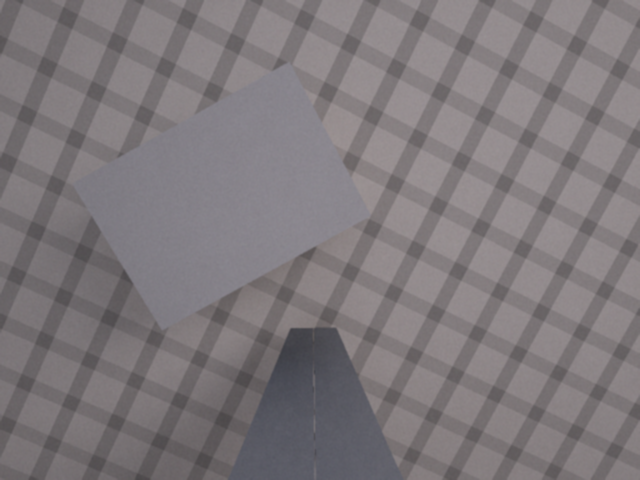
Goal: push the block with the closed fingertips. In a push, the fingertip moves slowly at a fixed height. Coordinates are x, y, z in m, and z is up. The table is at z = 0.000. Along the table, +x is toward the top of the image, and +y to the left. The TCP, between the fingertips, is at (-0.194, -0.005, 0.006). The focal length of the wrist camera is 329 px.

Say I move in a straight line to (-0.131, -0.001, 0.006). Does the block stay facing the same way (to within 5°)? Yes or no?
No
